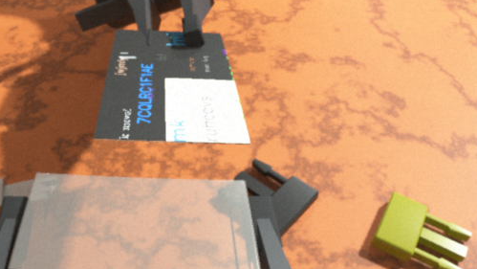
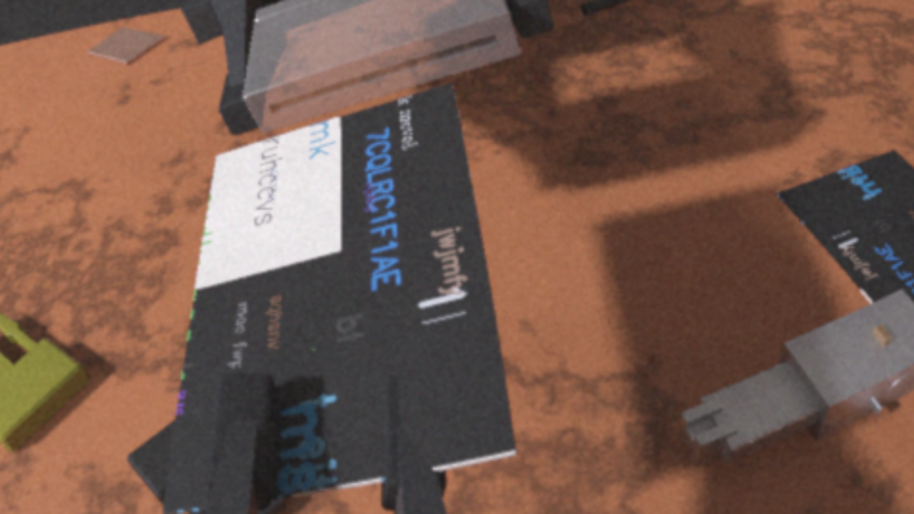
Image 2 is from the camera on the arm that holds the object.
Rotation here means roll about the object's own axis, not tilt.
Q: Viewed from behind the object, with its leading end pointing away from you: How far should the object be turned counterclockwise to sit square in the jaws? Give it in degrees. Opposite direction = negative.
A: -22

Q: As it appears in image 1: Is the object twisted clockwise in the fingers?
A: yes

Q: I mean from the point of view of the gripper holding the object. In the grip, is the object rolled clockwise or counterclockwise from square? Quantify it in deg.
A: counterclockwise, 22°

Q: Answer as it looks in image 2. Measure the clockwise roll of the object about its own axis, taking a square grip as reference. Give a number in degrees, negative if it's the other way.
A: -22
